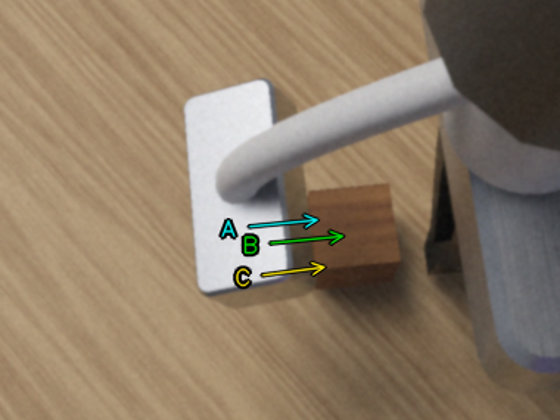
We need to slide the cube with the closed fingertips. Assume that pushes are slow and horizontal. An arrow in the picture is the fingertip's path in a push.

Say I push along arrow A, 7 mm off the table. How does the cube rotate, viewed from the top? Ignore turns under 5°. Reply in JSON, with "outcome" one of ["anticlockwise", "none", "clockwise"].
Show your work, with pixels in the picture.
The push goes from (249, 226) to (316, 220).
In the picture, it goes mostly right.
The center of mass is at (351, 237). Projected to the push's height, it's at (349, 244).
The push's line passes above the center of mass.
Pushing right, above the center of mass, turns it clockwise.
Answer: {"outcome": "clockwise"}
